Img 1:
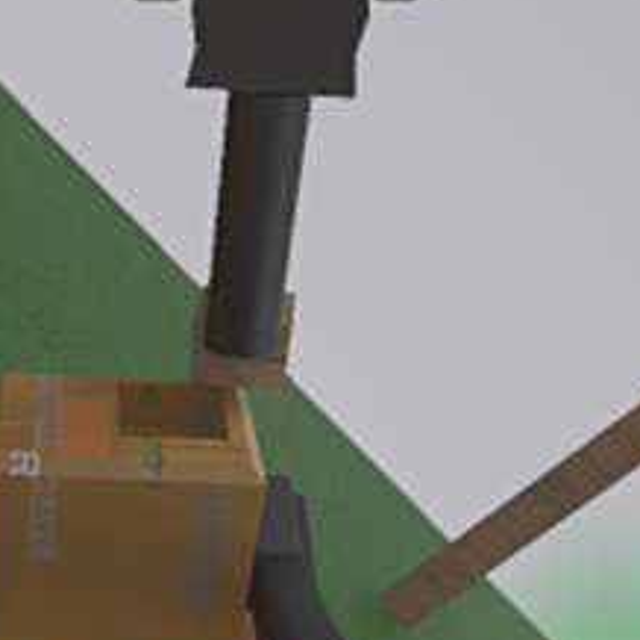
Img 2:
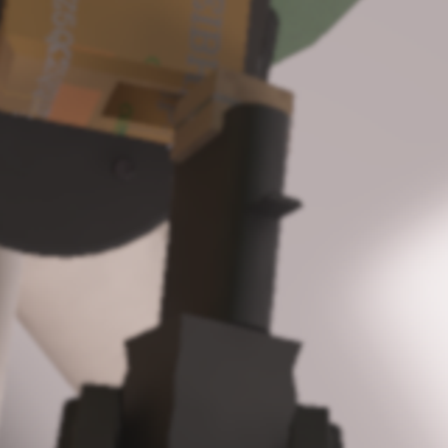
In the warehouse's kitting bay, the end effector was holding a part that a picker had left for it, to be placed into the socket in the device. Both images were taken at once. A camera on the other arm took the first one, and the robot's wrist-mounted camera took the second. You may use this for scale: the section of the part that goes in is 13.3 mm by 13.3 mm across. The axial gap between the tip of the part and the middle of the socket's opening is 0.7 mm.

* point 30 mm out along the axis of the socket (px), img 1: (196, 187)
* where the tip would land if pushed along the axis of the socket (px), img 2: (235, 91)
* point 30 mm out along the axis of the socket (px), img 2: (132, 290)
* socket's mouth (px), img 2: (151, 108)
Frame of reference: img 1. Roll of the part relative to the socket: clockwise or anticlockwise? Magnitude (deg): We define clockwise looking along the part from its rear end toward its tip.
clockwise, 11°
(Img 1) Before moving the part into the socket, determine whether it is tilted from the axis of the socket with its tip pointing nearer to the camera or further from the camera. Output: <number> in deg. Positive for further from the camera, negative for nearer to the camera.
-3
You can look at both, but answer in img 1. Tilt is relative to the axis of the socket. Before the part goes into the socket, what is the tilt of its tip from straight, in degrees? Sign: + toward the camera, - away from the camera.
+3°
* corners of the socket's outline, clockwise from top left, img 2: (117, 80), (207, 99), (182, 132), (99, 116)
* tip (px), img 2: (234, 95)
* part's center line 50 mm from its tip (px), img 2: (203, 415)
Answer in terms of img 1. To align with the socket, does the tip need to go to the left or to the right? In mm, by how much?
left, 9 mm
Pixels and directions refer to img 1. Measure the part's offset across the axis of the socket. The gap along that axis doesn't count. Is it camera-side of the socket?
No.
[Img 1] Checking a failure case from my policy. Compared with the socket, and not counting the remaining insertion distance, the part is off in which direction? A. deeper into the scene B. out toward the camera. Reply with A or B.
A
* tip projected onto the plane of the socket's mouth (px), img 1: (237, 374)
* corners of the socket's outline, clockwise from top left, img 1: (117, 383), (220, 388), (230, 440), (119, 435)
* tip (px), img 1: (238, 369)
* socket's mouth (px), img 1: (171, 411)
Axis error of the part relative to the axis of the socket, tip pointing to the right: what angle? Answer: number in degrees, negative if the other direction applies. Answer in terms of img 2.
0
